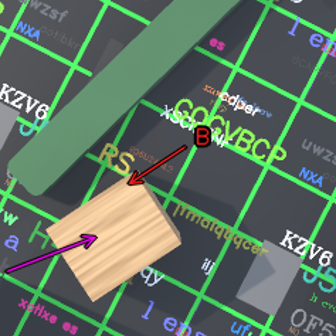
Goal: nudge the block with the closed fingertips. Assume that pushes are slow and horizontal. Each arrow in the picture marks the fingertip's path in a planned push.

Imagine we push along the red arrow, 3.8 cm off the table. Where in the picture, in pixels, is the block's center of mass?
[117, 231]

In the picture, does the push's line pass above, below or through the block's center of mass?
Above it

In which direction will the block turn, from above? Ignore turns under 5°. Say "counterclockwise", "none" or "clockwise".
counterclockwise
